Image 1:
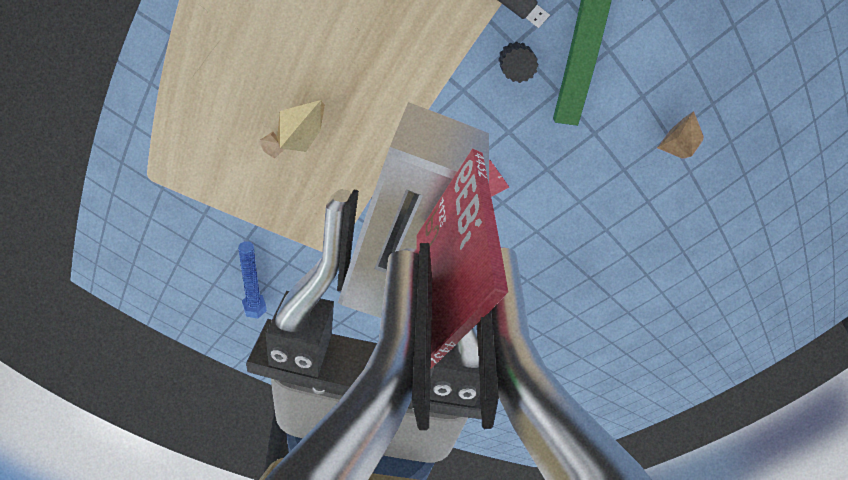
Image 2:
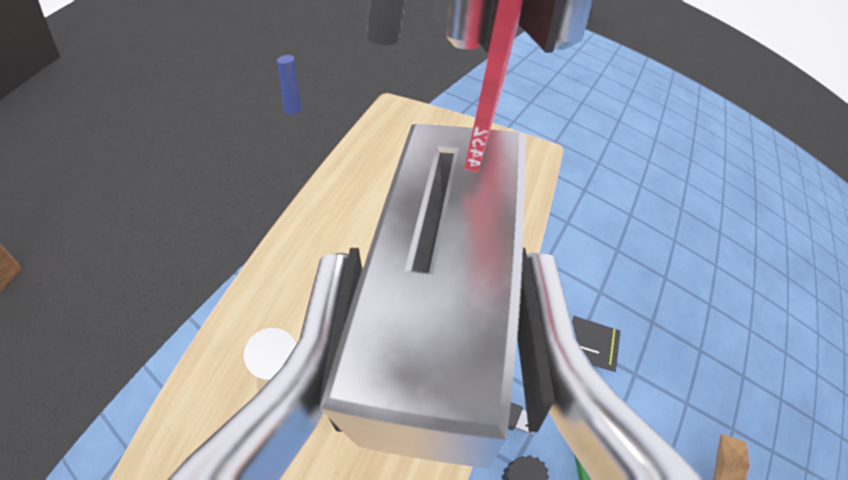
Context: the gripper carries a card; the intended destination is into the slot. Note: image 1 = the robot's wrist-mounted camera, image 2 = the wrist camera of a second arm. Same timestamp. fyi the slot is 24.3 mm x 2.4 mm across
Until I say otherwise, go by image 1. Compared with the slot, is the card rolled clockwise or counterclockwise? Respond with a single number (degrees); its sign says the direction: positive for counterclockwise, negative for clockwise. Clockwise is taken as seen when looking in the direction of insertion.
-6
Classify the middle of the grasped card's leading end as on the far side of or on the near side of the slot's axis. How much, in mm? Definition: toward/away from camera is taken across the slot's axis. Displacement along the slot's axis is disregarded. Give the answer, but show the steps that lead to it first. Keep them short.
Image 1: leading end at (447, 196), slot at (396, 235)
Image 2: leading end at (485, 125), slot at (435, 201)
Let g be the gap along the axis, d the offset away from image 1's camera, and s the offset to the right in image 1
s ≈ 8.6 mm
In image 1 it looks -10.0 mm out along the axis: 0.67 g + 0.74 d - 0.05 s = -10.0
In image 2 it looks 12.5 mm out along the axis: 0.7 g - 0.72 d - 0.02 s = 12.5
Solving: g = 2.5 mm, d = -15.2 mm
=> 15.2 mm to the near side
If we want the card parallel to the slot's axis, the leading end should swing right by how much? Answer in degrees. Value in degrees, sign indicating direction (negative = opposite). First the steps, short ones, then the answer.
Leading end at (447, 196)
30 mm back along its center line: (455, 326)
If it were straight, that would be at (428, 317)
The difference has a component of 28.7 px right
At about 6.85 px/mm, that's 28.7 / 6.85 = 4.2 mm
Its back end leans asin(4.2 / 30) = 8° that way, so its leading end points left
=> 8
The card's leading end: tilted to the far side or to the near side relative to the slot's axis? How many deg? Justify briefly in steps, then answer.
If it were straight, the card would be seen about 36° from end-on
It's seen about 39° from end-on
Its back end leans 39 - 36 = 3° to the far side, so its leading end points to the near side
=> 3° to the near side
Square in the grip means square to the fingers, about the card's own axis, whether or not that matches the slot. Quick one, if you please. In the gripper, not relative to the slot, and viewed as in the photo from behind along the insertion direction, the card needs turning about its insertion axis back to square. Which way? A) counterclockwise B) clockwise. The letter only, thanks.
A
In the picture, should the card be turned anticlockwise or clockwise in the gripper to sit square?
anticlockwise
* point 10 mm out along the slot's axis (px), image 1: (387, 267)
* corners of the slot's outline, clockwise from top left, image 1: (407, 192), (419, 196), (386, 271), (377, 268)
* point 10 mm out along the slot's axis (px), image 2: (432, 148)
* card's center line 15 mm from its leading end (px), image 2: (503, 48)
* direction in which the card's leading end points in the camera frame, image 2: [-0.09, 0.59, 0.80]
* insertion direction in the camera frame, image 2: [0.05, 0.63, 0.78]
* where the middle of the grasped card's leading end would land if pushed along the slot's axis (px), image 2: (484, 137)
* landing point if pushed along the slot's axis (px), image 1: (448, 189)
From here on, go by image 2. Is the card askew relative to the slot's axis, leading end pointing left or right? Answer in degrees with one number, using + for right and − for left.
-8
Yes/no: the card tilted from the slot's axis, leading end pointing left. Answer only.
yes
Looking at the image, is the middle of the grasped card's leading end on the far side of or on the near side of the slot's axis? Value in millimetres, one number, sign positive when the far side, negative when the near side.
15.7
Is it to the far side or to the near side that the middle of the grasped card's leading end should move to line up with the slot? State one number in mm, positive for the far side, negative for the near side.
-15.7
